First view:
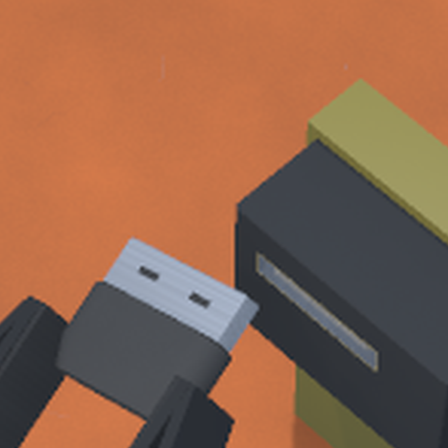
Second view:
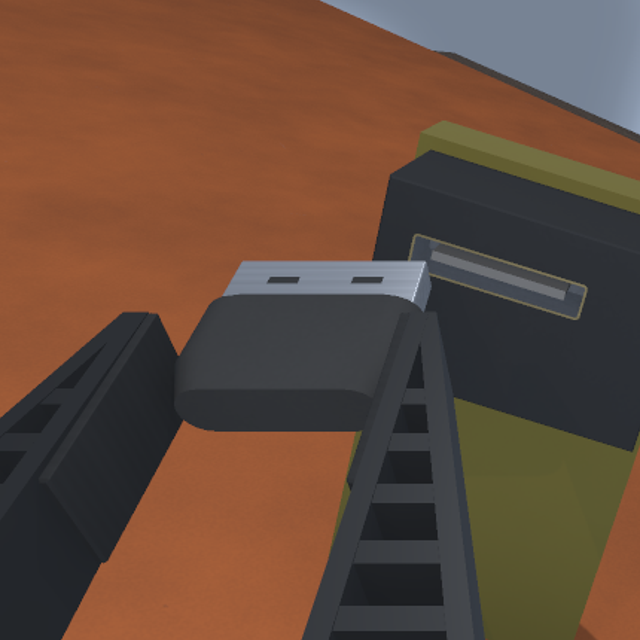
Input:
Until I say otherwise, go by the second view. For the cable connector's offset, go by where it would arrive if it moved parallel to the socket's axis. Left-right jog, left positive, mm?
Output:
-23 mm

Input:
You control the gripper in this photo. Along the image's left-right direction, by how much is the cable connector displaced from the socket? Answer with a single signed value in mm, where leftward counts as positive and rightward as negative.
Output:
+23 mm

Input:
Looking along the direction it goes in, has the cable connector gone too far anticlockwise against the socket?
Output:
Yes

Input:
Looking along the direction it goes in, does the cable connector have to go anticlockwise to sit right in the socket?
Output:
No

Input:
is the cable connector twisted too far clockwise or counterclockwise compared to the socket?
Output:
counterclockwise

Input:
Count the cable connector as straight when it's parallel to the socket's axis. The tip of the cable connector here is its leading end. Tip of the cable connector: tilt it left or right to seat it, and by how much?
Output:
Right by 4°

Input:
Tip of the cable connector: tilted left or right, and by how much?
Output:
Left by 4°

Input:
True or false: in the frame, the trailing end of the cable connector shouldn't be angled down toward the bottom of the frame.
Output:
True

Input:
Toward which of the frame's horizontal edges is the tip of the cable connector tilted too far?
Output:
Toward the top edge

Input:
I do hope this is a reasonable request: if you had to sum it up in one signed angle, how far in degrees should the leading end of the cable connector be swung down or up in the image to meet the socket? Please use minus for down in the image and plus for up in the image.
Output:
-21°

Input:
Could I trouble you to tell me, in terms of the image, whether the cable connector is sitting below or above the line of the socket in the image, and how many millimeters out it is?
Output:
Above, 3 mm
